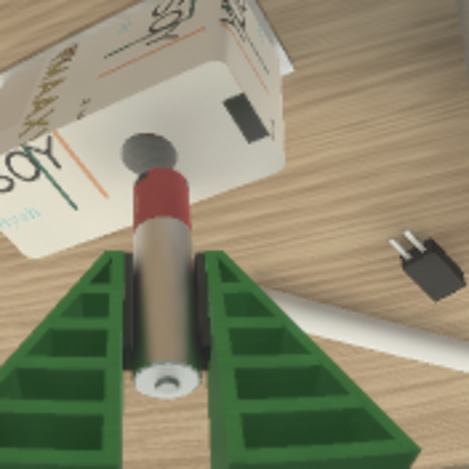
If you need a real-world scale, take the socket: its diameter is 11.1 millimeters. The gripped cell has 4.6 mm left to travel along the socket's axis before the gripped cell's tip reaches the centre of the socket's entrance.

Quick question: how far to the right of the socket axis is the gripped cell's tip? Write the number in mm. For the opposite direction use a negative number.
3
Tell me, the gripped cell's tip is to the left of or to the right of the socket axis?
right
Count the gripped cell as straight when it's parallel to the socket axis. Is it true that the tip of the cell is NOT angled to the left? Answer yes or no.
no
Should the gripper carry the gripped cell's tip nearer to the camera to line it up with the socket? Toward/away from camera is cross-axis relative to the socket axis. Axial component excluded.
yes
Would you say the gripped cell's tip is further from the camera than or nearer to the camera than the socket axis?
further
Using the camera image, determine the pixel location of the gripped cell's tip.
[161, 187]
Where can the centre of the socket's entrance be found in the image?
[148, 155]
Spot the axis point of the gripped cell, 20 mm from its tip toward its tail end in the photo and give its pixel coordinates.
[163, 264]
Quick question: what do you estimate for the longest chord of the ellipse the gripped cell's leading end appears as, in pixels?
52
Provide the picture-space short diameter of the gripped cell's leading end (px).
39
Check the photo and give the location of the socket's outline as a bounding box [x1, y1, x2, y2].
[120, 132, 176, 177]
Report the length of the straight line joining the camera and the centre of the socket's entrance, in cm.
14.2 cm
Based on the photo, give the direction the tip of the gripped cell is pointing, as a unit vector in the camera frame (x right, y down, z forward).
[0.00, -0.64, 0.77]
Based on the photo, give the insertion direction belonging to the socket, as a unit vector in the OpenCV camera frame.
[0.13, -0.63, 0.76]
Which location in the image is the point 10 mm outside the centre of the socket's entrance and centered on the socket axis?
[142, 189]
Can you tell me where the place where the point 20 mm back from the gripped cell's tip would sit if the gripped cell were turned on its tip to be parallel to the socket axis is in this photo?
[148, 263]
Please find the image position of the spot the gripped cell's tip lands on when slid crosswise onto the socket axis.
[145, 170]
